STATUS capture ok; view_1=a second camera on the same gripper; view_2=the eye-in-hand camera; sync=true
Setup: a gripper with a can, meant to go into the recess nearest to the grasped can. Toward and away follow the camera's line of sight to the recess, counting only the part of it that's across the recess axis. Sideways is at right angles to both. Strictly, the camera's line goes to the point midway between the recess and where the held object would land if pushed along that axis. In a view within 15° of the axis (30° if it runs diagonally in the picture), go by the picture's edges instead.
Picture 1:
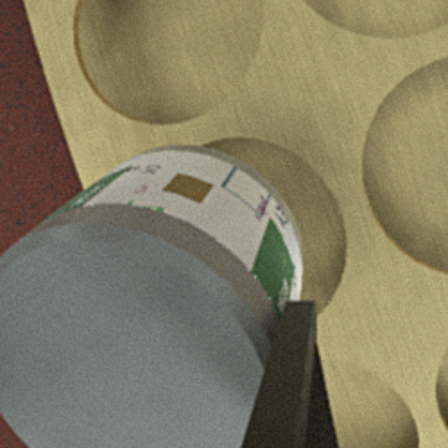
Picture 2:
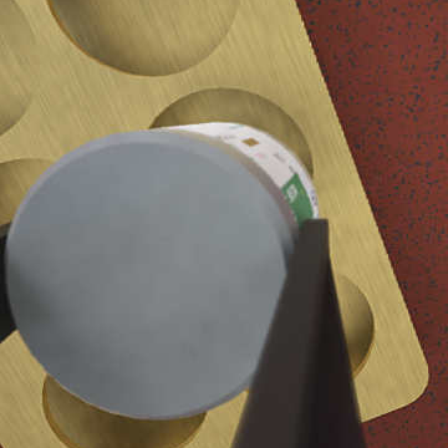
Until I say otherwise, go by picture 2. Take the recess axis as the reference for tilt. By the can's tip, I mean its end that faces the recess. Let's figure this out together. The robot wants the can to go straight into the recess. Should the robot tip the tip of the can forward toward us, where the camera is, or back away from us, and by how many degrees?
Forward toward us, 4 degrees.
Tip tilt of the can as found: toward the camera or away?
As found, the tip is tilted 4° away from the camera.
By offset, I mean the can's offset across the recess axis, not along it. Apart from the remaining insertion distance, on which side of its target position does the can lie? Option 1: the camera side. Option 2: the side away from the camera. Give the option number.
2
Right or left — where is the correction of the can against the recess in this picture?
Left
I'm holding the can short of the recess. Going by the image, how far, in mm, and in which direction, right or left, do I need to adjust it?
5.7 mm, left
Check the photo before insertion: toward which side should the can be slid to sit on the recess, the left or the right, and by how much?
The left, 5.7 mm
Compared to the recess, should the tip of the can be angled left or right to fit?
Left.
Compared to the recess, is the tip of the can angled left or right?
Right.
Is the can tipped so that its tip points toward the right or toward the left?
Its tip points toward the right.
